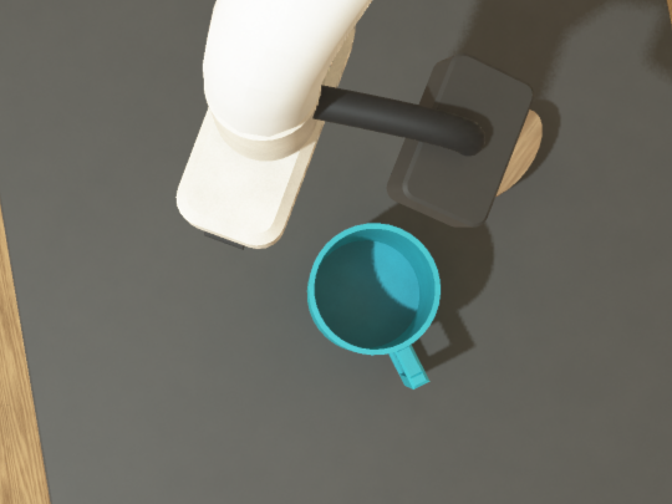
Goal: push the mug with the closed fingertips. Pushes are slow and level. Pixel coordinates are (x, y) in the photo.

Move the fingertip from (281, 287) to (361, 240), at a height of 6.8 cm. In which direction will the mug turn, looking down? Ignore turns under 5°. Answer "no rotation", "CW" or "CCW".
CW
